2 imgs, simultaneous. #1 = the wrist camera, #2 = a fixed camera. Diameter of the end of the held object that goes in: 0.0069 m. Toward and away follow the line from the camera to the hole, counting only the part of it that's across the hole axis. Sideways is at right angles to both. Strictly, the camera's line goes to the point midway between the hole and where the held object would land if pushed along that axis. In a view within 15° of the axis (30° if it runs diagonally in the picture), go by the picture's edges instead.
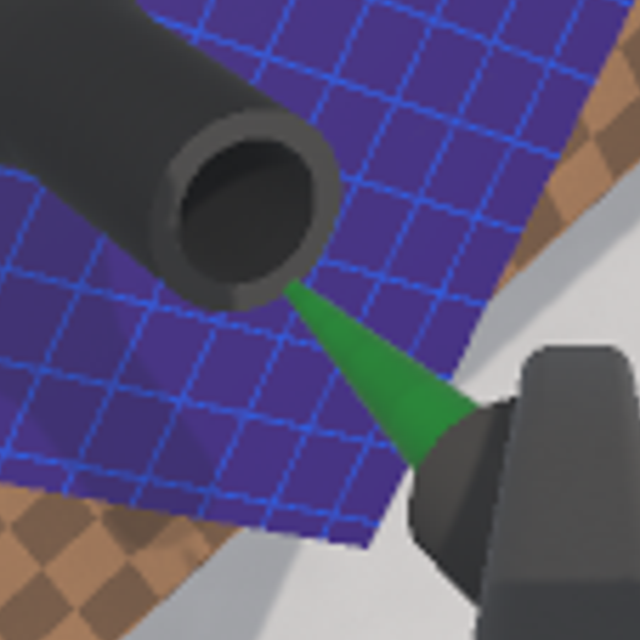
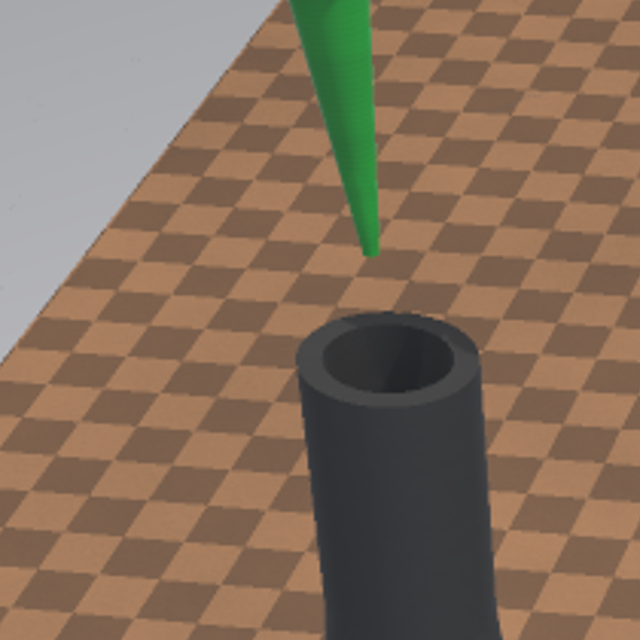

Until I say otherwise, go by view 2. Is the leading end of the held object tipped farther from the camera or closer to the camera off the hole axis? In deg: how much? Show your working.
If it were straight, the held object would be seen about 61° from end-on
It's seen about 66° from end-on
Its tail end leans 66 - 61 = 5° farther from the camera, so its leading end points closer to the camera
Answer: 5° closer

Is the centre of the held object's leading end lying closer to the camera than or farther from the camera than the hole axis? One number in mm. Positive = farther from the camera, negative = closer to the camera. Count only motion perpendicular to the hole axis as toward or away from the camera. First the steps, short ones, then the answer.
View 2: leading end at [371, 253], hole at [388, 358]
View 1: leading end at [293, 289], hole at [247, 212]
Let g be the gap along the axis, d the offset away from view 2's camera, and s the offset to the right in view 2
s ≈ -0.6 mm
In view 2 it looks 8.3 mm out along the axis: 0.85 g + 0.52 d = 8.3
In view 1 it looks 2.3 mm across the axis (down is positive): 1.0 d + 0.1 s = 2.3
Solving: g = 8.3 mm, d = 2.4 mm
Answer: 2.4
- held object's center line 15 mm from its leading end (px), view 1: [407, 400]
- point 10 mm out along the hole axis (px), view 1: [318, 265]
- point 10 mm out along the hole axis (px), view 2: [378, 249]
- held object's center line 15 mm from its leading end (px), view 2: [341, 72]
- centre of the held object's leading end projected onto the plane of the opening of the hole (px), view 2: [379, 343]
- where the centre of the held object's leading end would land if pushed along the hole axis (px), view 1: [234, 245]

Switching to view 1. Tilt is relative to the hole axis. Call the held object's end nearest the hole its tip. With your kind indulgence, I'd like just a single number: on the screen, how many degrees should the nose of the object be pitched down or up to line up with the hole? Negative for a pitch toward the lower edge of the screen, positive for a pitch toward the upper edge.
-5°

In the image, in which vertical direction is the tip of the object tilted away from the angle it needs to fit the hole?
Up
